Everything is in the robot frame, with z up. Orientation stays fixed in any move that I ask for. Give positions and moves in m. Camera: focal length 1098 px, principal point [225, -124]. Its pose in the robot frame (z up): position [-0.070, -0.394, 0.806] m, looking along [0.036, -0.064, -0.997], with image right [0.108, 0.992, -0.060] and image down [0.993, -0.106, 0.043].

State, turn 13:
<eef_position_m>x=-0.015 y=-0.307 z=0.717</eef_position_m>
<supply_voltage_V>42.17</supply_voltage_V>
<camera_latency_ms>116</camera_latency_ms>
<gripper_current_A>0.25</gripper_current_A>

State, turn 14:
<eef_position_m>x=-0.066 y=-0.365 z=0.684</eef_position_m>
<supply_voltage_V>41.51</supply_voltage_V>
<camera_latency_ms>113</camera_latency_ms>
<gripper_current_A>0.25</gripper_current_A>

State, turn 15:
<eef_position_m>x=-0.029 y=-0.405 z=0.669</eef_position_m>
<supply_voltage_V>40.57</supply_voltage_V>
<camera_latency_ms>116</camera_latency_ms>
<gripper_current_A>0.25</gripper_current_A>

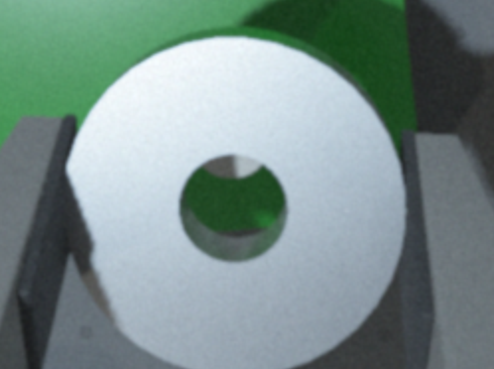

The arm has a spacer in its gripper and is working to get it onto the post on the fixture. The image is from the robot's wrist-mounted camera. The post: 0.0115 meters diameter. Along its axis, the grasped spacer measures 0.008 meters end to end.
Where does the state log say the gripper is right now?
x=-0.029 y=-0.405 z=0.669

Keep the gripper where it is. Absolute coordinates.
x=-0.029 y=-0.405 z=0.669
